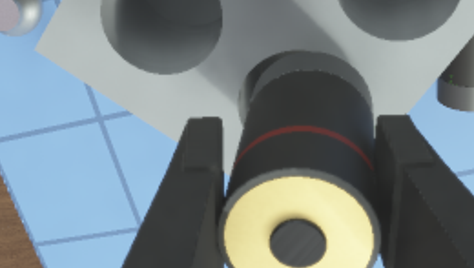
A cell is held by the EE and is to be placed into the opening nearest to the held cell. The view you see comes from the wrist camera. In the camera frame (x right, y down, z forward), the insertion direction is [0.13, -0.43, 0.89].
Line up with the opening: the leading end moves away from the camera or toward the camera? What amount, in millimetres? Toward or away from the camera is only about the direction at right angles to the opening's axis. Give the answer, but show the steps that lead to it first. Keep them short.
Leading end at [311, 107], opening at [298, 107]
Gap along the axis ≈ 3.5 mm
Pushed straight in, it lands at [312, 100]
Its miss has a component of 8.4 px toward the camera
Scale that way ≈ 4.17 px/mm
Offset = 8.4 / 4.17 = 2.0 mm
Answer: 2.0 mm away
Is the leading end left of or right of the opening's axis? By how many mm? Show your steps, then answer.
Leading end at [311, 107], opening at [298, 107]
Gap along the axis ≈ 3.5 mm
Pushed straight in, it lands at [312, 100]
Its miss has a component of 12.9 px right
Scale that way ≈ 4.58 px/mm
Offset = 12.9 / 4.58 = 2.8 mm
Answer: 2.8 mm right
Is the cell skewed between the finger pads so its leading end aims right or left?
right
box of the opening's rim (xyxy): [237, 50, 360, 161]
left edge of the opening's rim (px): [237, 100]
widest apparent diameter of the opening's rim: 122 px
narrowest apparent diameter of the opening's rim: 111 px
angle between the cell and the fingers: 8°
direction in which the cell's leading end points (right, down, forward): [0.13, -0.43, 0.89]
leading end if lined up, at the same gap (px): [297, 114]
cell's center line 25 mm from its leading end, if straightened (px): [306, 164]
